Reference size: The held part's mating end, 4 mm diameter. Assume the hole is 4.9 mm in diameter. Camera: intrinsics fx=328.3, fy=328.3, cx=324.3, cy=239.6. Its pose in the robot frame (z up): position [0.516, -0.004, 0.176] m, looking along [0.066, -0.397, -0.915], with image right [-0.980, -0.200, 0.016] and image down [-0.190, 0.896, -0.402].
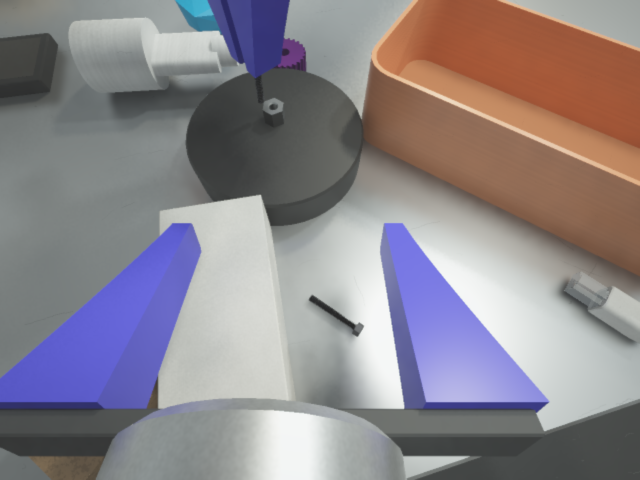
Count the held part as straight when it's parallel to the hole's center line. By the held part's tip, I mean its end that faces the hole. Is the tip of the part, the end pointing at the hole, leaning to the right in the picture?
No

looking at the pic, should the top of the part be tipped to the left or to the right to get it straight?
left

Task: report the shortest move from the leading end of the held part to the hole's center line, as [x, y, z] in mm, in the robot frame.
[-7.0, 0.8, 0.0]

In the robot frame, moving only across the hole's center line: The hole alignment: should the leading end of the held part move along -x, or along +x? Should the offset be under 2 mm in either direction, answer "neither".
-x

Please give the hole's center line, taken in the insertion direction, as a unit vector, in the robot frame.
[0.00, 0.00, -1.00]

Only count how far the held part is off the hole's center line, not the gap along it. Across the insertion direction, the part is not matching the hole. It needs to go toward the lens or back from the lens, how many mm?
Toward the lens, 4 mm.

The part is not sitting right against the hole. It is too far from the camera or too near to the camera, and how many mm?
Too far from the camera, by 4 mm.

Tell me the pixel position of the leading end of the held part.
x=261, y=101

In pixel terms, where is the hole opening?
x=273, y=106

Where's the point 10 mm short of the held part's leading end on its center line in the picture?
x=259, y=85

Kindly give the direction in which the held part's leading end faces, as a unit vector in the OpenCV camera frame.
[-0.05, 0.50, 0.86]

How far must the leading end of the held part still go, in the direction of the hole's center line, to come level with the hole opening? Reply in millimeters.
1 mm

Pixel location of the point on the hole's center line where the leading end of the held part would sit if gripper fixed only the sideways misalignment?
x=272, y=104

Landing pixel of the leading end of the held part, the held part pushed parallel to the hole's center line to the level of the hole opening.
x=261, y=103
